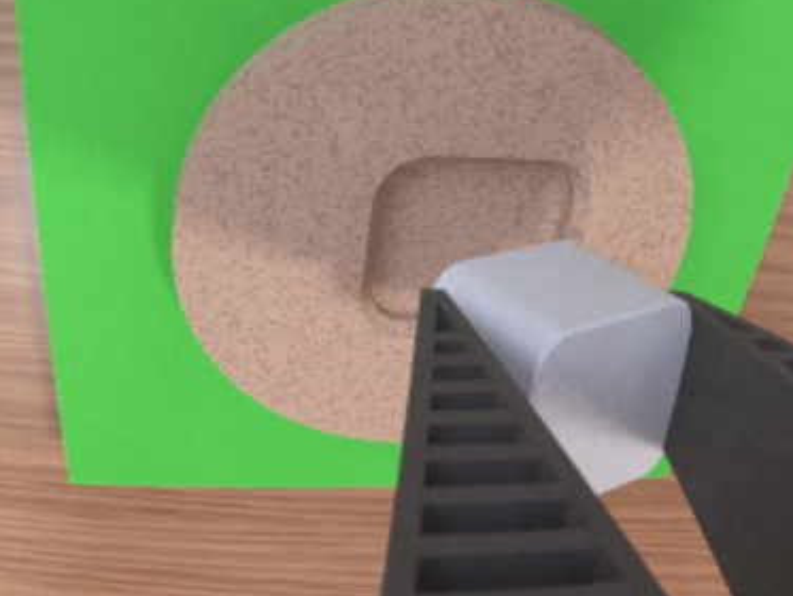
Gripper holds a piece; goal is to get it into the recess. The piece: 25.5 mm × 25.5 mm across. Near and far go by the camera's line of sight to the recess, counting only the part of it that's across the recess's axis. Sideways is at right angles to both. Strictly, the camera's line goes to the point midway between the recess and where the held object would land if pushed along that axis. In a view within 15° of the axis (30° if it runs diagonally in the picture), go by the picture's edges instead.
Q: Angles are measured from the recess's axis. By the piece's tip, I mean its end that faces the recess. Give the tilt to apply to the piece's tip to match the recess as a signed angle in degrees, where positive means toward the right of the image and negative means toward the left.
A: +26°

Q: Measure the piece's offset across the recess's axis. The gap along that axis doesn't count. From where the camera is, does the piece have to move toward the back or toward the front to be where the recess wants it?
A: front

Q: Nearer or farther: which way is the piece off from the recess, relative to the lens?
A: Farther

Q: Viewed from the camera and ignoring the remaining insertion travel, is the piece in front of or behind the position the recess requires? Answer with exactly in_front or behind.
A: behind

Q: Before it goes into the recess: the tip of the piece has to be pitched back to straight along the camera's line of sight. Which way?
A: Toward the lens

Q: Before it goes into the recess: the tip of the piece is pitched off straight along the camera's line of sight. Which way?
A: Away from the lens
